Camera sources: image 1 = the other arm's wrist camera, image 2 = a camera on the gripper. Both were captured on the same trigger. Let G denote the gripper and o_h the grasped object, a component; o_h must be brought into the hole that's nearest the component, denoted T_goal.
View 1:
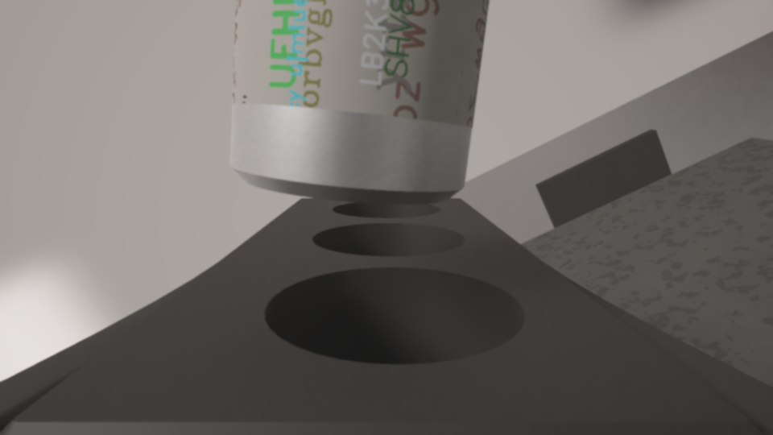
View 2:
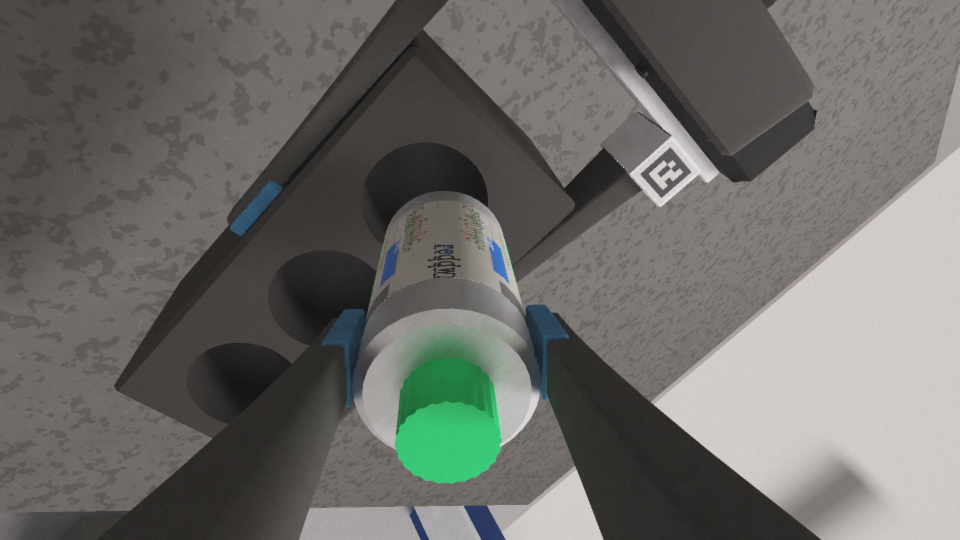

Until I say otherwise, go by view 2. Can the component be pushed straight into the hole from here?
No. Swing the component's tail end 3° right and 5° away from the camera, pivoting on its leading end. Move the component 4.0 mm left and 5.8 mm toward the camera. Then slide it straight in.
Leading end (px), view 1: (348, 186)
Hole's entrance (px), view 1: (393, 302)
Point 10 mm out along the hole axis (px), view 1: (394, 241)
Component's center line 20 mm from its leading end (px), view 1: (360, 50)
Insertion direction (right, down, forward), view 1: [0.00, 0.98, 0.17]
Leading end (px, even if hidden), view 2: (444, 245)
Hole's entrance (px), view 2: (425, 204)
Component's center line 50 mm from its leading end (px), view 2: (446, 337)
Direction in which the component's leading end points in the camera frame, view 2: [-0.05, -0.43, 0.90]
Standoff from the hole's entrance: 18.5 mm
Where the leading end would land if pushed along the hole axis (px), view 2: (440, 219)
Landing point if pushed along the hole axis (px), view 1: (350, 301)

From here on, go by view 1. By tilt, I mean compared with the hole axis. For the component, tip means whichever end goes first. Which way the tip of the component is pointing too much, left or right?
It points too much to the left.

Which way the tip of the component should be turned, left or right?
It should be turned to the right.

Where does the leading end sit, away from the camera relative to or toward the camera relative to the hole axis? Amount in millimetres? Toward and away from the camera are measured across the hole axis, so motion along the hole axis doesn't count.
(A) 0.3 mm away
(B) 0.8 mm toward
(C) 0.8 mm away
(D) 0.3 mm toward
C

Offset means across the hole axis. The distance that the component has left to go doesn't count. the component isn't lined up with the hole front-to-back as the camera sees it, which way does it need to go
forward, toward the camera

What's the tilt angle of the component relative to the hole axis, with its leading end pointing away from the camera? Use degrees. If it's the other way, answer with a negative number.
1
